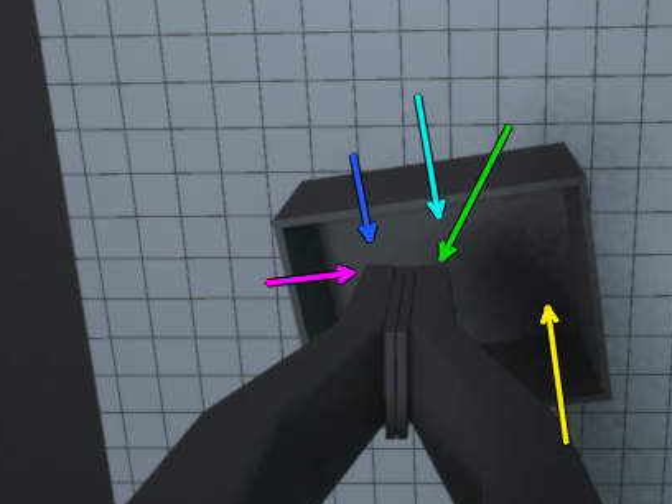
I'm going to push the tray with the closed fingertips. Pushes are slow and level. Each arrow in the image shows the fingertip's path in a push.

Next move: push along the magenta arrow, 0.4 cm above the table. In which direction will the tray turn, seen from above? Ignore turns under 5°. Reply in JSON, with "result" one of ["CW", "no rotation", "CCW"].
{"result": "no rotation"}
